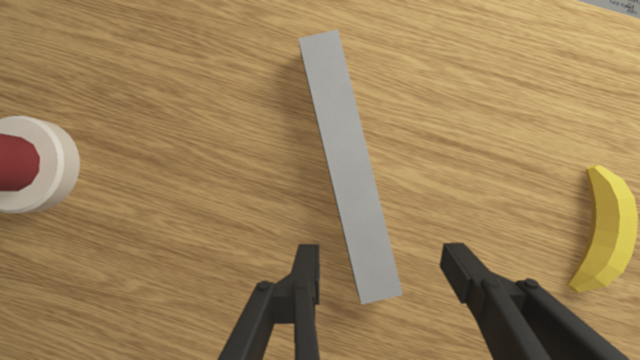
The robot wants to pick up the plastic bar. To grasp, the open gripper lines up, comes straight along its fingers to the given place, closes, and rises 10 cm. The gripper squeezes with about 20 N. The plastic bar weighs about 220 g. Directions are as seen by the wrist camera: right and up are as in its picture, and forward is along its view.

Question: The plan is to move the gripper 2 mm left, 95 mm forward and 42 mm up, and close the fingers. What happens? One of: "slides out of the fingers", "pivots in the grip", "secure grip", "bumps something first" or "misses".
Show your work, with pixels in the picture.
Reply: Open fingertips: [316, 176] and [390, 175]
Their height above the table: 36 mm
Way in: clear.
Between the pads: nothing. They close 5 mm short of it.
Answer: misses

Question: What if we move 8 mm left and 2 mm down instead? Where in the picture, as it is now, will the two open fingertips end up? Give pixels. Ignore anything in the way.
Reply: [304, 259] and [426, 258]

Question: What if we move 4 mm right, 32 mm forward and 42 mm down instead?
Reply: [325, 309] and [425, 308]
